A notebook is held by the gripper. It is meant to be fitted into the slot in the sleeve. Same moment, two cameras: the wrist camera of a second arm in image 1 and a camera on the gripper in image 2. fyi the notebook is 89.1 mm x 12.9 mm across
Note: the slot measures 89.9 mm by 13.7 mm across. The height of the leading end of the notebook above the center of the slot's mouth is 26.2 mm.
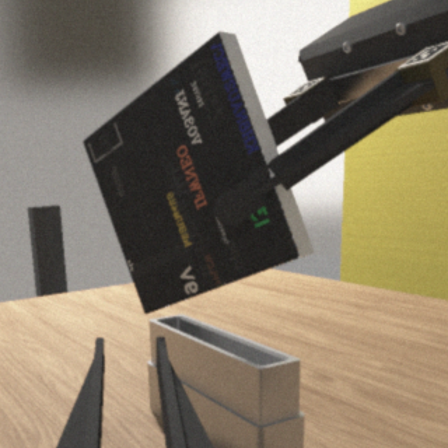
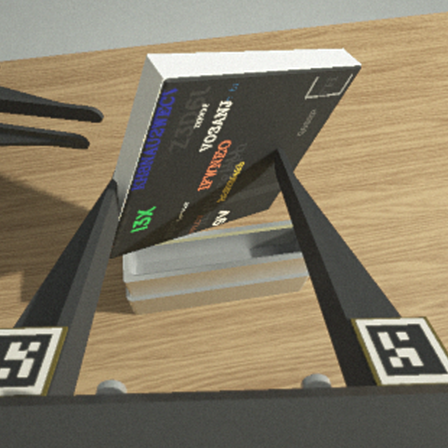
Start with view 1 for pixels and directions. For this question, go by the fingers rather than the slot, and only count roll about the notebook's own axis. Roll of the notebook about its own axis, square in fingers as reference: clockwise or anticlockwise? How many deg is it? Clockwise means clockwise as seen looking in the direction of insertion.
anticlockwise, 30°
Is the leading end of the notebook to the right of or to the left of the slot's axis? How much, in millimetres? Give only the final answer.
right, 3 mm
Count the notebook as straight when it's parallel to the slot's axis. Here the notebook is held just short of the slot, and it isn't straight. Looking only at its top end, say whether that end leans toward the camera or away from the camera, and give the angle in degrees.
Away from the camera, 12°
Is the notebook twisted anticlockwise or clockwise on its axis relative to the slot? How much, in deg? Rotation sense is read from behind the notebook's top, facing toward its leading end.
anticlockwise, 21°
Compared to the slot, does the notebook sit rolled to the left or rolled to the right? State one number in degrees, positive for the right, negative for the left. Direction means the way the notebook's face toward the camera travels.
21
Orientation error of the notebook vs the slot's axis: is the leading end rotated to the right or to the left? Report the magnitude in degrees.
right, 18°
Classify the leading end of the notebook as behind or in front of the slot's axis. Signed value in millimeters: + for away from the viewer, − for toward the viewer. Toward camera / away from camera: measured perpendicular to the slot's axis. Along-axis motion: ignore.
-13
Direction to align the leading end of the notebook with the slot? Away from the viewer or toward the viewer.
away
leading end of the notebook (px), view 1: (219, 287)
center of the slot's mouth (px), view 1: (213, 336)
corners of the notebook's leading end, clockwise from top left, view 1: (145, 314), (299, 257), (313, 253), (159, 309)
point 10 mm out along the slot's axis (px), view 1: (213, 316)
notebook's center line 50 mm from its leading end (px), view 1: (181, 180)
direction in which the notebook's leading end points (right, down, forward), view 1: [0.34, 0.94, 0.00]
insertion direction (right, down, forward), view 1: [0.06, 0.97, 0.25]
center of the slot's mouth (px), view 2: (219, 248)
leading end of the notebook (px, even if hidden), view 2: (192, 221)
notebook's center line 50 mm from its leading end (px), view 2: (229, 145)
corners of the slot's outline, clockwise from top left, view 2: (129, 248), (300, 225), (308, 249), (130, 274)
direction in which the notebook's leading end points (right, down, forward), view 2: [-0.31, 0.72, 0.62]
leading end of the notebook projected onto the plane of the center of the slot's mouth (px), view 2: (193, 244)
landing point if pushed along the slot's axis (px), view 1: (221, 344)
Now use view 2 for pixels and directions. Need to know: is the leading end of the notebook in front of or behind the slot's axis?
behind
